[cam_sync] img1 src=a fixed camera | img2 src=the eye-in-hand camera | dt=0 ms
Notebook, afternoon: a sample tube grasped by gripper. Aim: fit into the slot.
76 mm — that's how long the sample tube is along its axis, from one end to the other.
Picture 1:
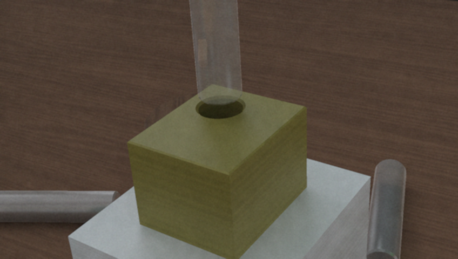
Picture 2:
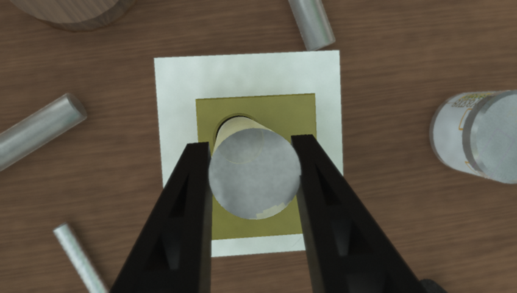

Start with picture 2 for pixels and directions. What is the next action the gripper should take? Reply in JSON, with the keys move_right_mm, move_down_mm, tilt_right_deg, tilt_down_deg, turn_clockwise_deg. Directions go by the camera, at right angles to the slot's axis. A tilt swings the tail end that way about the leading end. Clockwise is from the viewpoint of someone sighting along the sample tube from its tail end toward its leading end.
{"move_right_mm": -0.3, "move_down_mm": 0.0, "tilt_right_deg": 0, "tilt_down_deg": 0, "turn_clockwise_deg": 0}
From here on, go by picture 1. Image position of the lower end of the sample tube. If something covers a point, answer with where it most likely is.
(220, 96)
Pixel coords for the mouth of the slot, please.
(220, 106)
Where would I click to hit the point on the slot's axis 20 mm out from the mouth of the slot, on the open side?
(216, 58)
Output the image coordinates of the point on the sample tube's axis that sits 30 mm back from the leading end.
(214, 20)
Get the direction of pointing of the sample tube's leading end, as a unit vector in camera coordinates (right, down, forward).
[0.06, 0.87, 0.49]
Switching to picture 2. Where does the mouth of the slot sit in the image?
(239, 139)
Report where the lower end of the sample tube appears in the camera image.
(240, 140)
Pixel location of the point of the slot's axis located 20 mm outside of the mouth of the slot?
(241, 144)
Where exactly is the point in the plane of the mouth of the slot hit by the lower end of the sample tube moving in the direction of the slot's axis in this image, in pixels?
(240, 139)
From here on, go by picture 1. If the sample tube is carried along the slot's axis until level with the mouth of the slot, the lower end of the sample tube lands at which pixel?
(221, 106)
